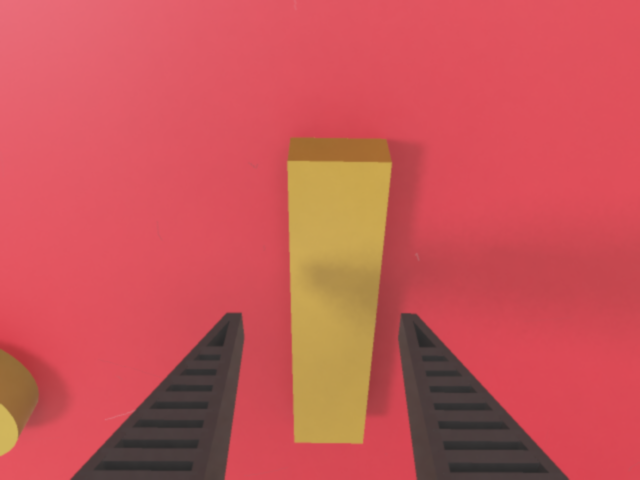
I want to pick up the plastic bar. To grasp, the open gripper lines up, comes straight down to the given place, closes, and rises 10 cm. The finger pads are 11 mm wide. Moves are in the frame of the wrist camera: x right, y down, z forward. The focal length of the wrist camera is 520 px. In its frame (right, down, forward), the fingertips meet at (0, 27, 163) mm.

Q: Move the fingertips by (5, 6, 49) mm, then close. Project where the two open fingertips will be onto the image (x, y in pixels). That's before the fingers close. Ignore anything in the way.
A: (273, 321) and (394, 321)

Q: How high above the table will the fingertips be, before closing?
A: 12 mm

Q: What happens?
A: It's held firmly, and lifts cleanly.
